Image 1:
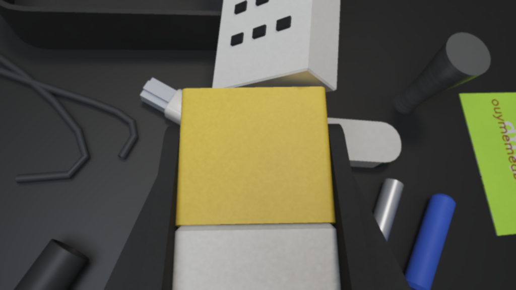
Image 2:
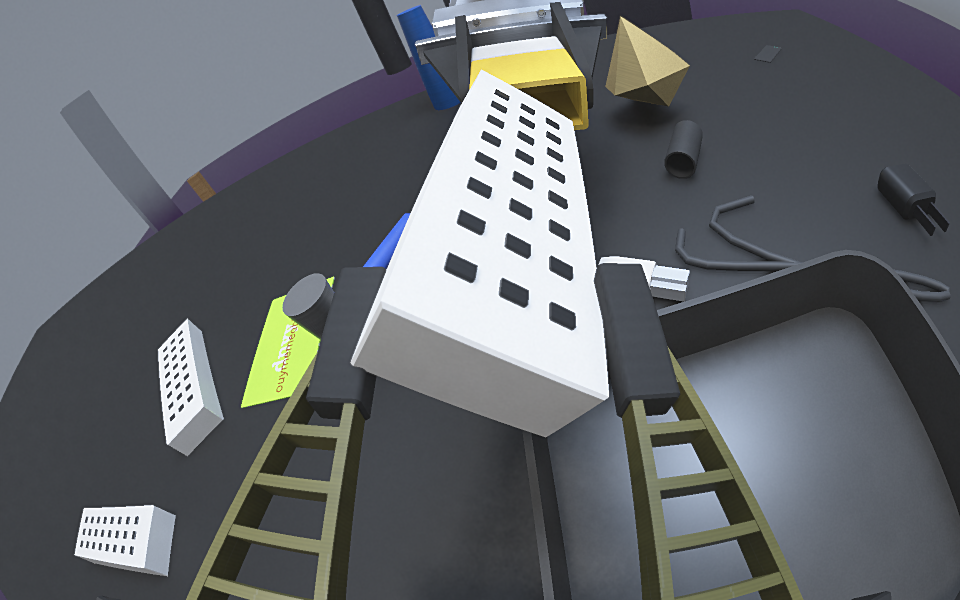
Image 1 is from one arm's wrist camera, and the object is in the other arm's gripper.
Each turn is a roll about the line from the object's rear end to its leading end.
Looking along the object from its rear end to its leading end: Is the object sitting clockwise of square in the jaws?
yes
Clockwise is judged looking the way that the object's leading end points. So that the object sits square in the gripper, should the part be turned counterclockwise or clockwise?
counterclockwise
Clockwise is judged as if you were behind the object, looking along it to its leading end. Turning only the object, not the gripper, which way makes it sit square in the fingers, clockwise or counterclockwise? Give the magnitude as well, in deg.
counterclockwise, 29.6°
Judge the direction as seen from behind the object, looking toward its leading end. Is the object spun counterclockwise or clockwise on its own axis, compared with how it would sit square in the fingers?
clockwise
